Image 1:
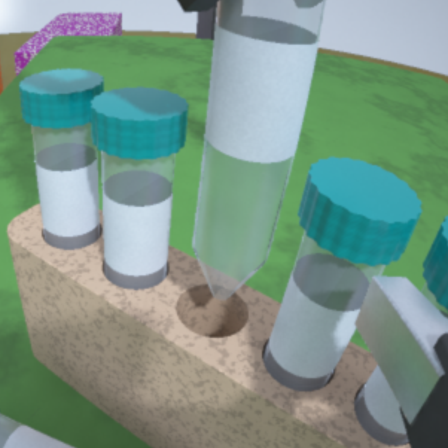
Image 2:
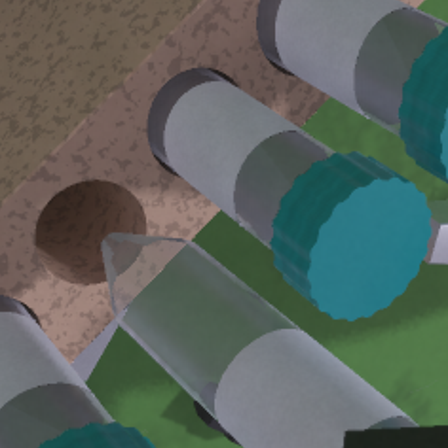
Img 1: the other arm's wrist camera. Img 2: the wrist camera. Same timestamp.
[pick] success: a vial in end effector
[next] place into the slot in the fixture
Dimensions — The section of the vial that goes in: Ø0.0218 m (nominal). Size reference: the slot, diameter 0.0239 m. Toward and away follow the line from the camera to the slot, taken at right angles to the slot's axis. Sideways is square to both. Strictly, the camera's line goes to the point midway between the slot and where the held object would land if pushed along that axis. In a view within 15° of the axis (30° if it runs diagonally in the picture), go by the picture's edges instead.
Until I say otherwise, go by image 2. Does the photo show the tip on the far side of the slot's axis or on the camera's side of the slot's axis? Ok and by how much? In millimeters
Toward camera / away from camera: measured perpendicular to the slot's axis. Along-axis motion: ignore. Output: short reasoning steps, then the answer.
Image 2: tip at (113, 244), slot at (93, 234)
Image 1: tip at (220, 293), slot at (212, 309)
Let g be the gap along the axis, d the offset away from image 2's camera, and s the offset to the right in image 2
s ≈ 1.5 mm
In image 2 it looks 4.0 mm out along the axis: 0.56 g + 0.83 d - 0.01 s = 4.0
In image 1 it looks 5.4 mm out along the axis: 0.7 g - 0.62 d - 0.35 s = 5.4
Solving: g = 8.0 mm, d = -0.5 mm
Answer: Camera's side, 0.5 mm
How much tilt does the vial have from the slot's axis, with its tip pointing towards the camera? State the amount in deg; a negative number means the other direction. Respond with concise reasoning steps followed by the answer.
If it were straight, the vial would be seen about 35° from end-on
It's seen about 38° from end-on
Its back end leans 38 - 35 = 3° away from the camera, so its tip points towards the camera
Answer: 3
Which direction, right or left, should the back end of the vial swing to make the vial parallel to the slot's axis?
Left
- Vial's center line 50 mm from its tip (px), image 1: (248, 152)
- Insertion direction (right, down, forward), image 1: [-0.01, 0.74, 0.67]
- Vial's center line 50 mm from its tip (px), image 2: (255, 371)
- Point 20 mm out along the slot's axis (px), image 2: (136, 278)
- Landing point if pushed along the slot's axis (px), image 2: (97, 227)
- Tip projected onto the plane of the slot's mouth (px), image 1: (217, 311)
